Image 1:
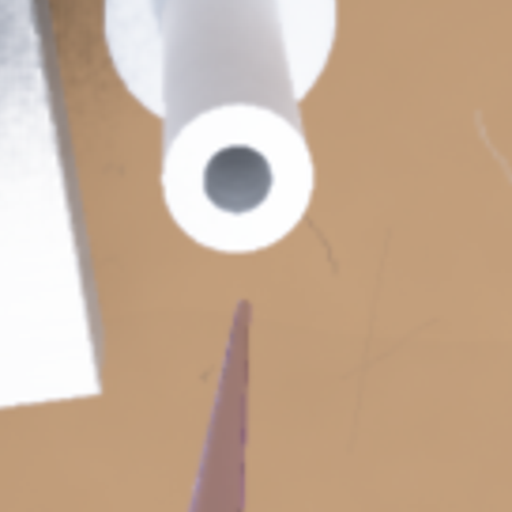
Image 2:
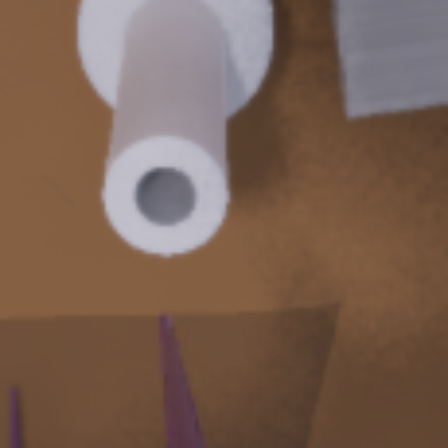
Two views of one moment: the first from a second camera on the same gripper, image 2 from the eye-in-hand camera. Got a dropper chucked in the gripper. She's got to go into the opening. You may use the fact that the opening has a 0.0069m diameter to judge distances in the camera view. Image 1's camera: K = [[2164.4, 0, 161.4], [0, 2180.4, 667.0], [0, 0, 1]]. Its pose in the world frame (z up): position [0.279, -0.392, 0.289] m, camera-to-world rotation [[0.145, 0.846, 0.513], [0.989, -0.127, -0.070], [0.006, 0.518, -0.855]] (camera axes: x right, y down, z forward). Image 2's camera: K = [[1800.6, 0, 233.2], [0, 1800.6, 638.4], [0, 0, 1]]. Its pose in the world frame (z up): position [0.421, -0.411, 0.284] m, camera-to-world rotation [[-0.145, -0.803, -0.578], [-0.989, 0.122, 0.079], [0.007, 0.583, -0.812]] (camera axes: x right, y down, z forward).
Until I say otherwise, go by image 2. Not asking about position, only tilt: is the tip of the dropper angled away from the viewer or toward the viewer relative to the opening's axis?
Away

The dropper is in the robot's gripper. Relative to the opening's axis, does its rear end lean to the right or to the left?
Right

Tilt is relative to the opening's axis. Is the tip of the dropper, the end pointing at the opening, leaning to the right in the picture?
No
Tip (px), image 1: [243, 305]
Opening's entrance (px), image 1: [237, 179]
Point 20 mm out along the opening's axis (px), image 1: [246, 256]
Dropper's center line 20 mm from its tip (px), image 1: [228, 418]
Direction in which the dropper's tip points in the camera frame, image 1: [0.09, -0.55, 0.83]
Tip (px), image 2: [164, 318]
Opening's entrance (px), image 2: [165, 196]
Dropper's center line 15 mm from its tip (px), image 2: [175, 384]
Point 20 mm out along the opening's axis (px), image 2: [160, 272]
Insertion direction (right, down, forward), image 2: [-0.01, -0.58, 0.81]
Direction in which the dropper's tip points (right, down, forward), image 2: [-0.10, -0.55, 0.83]
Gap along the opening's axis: 0.0309 m
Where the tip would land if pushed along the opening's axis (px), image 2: [171, 196]
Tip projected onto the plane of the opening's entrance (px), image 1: [231, 180]
